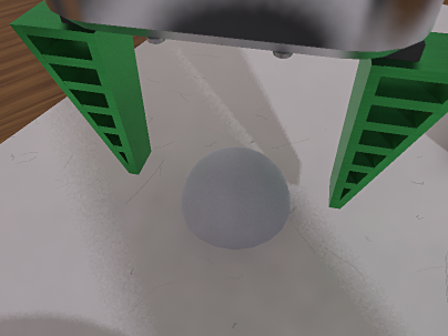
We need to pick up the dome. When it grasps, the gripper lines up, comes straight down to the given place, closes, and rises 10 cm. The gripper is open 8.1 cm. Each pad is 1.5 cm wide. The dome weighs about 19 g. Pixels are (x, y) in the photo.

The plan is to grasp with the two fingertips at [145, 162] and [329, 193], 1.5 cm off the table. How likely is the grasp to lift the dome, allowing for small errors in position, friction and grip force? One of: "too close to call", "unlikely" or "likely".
too close to call
